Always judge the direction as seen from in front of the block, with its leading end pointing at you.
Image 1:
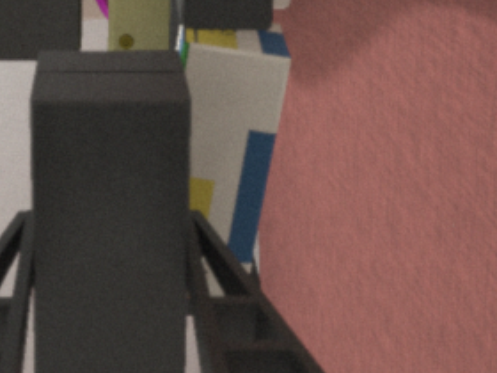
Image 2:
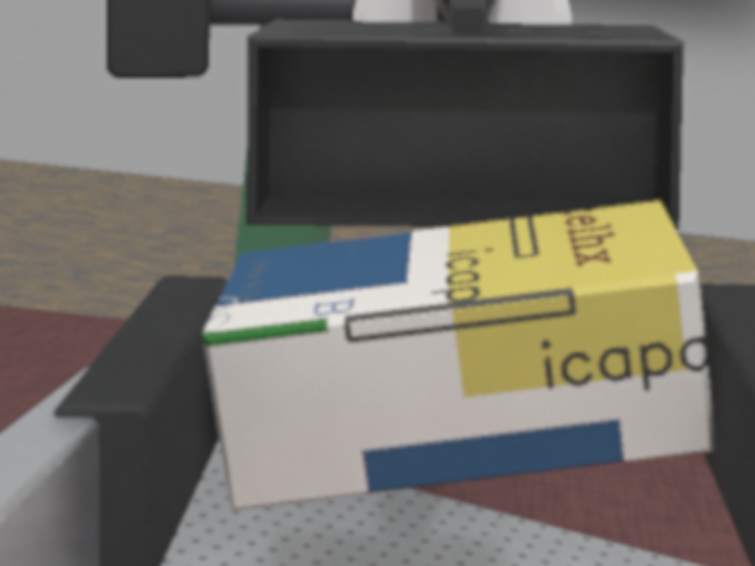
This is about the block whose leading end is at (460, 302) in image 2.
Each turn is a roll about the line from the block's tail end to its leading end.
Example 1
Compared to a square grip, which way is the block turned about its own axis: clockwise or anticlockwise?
clockwise
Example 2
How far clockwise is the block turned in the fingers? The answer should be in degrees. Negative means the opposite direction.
+7.9
